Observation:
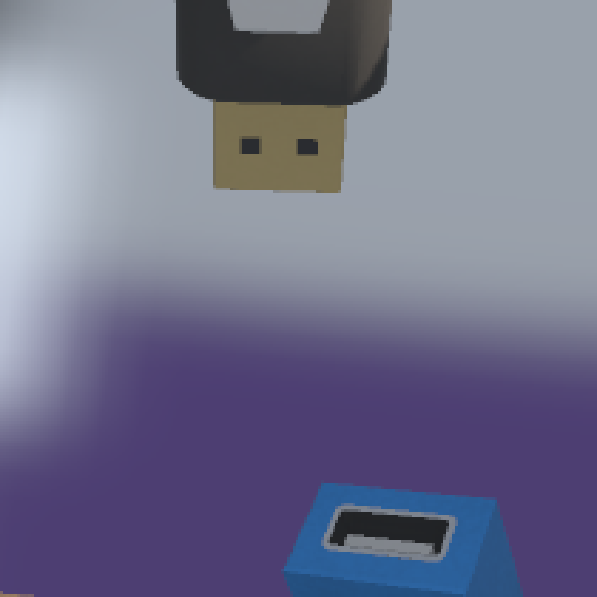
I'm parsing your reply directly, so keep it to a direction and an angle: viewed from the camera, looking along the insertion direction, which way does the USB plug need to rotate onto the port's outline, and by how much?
clockwise 20°
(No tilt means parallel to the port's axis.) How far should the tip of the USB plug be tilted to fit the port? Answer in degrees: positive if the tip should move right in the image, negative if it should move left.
+15°
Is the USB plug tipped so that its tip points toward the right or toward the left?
Its tip points toward the left.
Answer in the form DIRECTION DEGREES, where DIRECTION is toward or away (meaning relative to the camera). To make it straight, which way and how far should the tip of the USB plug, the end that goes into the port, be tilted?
toward 12
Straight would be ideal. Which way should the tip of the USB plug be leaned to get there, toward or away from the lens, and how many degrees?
Toward the lens, 12°
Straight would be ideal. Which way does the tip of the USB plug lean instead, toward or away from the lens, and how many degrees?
Away from the lens, 12°
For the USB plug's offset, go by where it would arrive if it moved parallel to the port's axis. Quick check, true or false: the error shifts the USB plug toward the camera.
False
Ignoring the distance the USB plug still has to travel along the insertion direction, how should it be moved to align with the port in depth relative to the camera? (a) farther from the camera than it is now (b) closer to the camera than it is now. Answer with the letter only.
b
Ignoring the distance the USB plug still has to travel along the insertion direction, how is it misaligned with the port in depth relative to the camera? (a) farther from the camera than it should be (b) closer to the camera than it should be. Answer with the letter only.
a
